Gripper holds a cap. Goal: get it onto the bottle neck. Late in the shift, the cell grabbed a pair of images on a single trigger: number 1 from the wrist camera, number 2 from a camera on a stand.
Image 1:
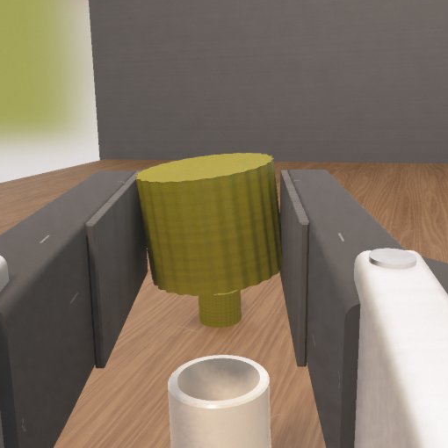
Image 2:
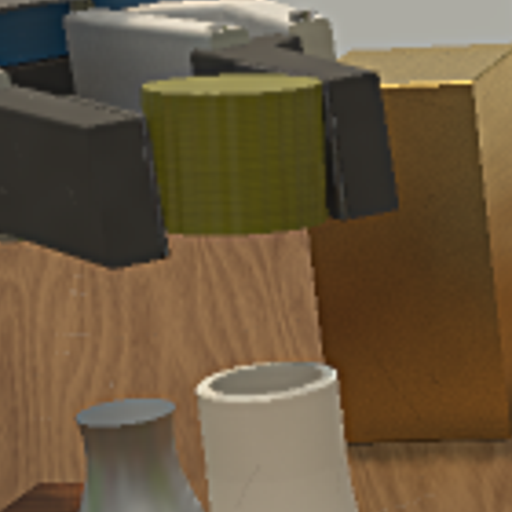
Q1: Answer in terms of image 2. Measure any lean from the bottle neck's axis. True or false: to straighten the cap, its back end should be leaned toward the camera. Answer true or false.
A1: true

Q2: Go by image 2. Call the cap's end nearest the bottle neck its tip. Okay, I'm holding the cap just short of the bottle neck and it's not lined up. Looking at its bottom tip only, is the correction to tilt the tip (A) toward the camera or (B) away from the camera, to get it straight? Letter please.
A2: B

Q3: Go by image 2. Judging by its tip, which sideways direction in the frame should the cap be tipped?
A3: Right

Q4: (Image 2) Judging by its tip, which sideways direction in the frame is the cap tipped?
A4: Left

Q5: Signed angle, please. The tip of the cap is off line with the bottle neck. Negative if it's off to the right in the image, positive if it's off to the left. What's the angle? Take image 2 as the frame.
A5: 4°

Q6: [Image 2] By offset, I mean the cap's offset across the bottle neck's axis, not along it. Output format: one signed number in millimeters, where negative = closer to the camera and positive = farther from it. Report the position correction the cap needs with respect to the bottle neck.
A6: -1.0

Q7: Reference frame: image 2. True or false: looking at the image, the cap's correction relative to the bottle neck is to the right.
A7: True
